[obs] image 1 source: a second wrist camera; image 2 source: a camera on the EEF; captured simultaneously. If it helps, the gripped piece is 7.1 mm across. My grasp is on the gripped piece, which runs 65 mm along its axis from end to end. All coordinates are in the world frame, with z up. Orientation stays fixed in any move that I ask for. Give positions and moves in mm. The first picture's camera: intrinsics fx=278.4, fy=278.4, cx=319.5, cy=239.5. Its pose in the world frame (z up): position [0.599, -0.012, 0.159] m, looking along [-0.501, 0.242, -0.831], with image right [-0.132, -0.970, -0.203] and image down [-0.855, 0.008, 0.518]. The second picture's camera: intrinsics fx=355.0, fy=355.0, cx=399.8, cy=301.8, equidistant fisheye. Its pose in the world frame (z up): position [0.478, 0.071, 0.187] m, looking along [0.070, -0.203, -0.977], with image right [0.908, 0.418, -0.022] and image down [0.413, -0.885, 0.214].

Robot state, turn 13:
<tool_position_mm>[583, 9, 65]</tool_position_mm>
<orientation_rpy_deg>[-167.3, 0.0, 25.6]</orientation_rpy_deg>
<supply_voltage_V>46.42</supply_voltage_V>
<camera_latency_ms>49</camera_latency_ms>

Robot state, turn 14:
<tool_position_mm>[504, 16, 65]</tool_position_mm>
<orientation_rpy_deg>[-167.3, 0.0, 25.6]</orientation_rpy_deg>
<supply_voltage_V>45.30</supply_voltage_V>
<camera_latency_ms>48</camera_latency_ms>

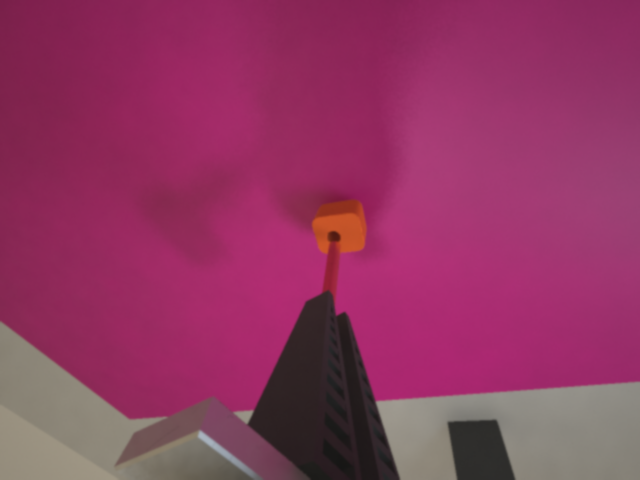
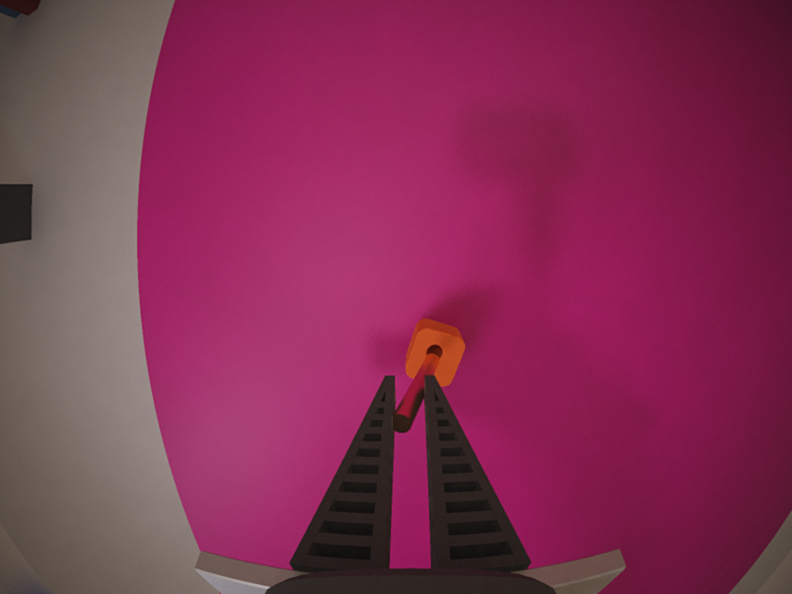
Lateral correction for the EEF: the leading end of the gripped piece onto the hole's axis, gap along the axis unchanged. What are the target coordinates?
[505, 18, 65]
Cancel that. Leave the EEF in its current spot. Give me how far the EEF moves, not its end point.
[0, 0, 0]
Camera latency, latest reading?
48 ms
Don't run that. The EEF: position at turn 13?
[583, 9, 65]
